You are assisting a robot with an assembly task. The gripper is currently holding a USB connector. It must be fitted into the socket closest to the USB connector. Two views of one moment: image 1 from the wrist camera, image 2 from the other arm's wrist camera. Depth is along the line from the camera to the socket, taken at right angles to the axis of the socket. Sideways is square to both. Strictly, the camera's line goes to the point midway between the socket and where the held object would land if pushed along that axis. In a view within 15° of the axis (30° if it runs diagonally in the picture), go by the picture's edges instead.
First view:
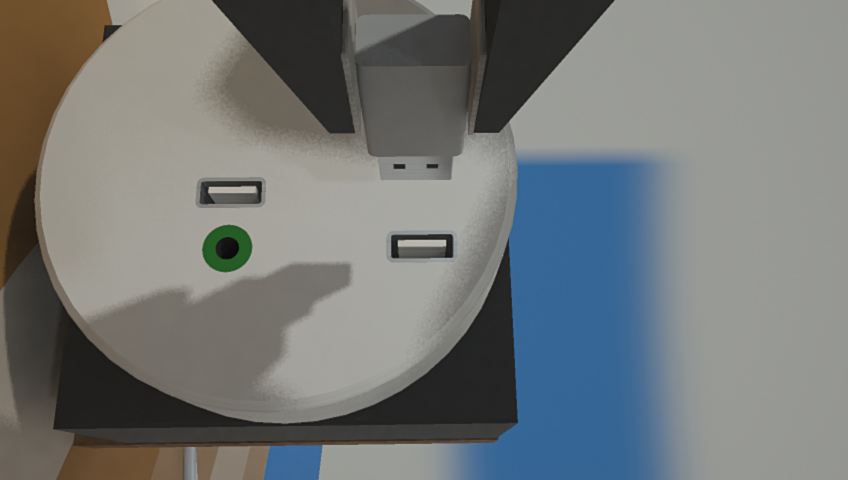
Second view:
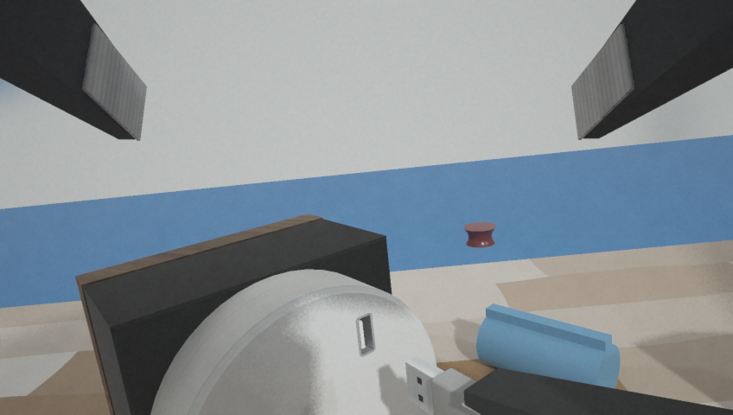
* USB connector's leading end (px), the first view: (416, 168)
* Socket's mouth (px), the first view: (422, 246)
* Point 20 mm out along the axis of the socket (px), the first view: (423, 212)
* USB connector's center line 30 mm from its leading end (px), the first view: (414, 73)
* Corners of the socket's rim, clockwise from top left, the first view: (390, 234), (453, 234), (453, 258), (390, 258)
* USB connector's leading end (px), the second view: (412, 377)
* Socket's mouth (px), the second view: (365, 334)
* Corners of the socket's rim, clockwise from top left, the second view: (357, 319), (369, 314), (373, 349), (361, 355)
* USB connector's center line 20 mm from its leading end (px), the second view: (465, 410)
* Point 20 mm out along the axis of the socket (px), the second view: (406, 356)
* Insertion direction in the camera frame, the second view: [-0.60, -0.12, 0.79]
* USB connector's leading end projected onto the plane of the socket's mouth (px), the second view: (353, 343)
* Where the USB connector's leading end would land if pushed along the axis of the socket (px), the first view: (416, 223)
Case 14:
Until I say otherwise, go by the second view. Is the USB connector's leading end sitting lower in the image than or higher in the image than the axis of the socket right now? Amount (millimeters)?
Lower, 4.3 mm
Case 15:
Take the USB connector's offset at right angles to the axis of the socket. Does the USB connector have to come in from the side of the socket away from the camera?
No
